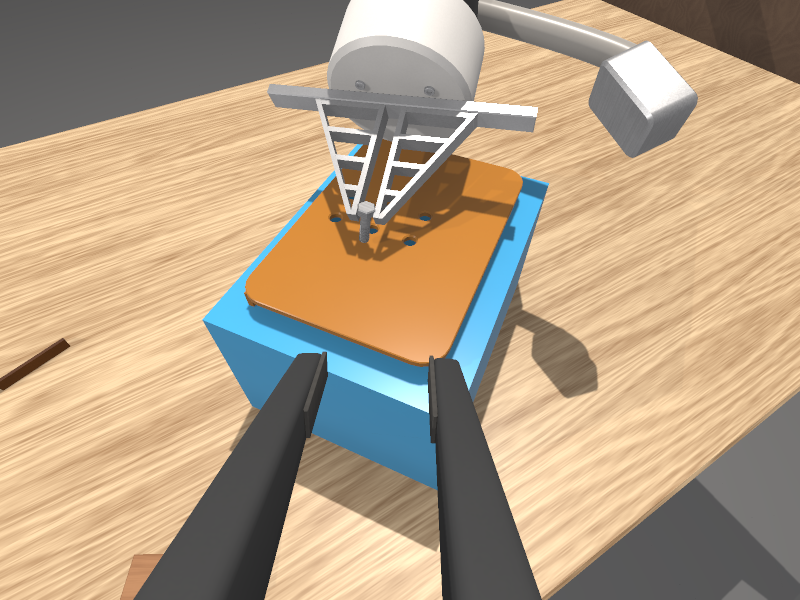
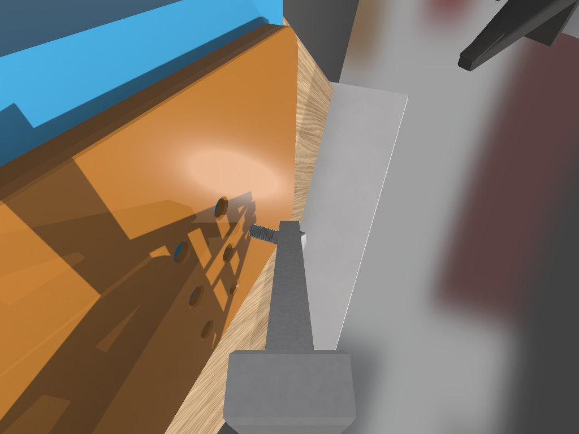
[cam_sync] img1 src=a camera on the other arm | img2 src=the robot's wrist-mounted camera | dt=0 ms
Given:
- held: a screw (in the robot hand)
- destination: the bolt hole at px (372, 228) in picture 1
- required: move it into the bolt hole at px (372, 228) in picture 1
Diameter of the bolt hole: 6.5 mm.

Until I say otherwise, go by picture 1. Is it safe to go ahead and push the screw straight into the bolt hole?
No. Tilt the screw's tail end 7° left, pivoting on its tip. Shift the screw 4 mm right and 11 mm away from the camera. Then guide it straight in.
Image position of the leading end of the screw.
[364, 239]
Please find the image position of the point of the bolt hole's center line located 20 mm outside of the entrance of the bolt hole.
[370, 196]
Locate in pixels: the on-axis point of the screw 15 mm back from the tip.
[365, 215]
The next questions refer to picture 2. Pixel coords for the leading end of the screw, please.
[251, 230]
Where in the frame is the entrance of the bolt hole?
[228, 252]
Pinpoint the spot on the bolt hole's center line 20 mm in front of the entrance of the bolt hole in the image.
[280, 270]
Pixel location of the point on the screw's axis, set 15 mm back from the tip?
[288, 240]
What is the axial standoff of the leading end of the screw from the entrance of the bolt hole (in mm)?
3
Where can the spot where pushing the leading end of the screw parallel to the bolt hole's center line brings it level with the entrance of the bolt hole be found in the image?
[244, 228]
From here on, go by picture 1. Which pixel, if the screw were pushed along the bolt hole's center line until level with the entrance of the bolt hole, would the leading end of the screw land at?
[364, 244]
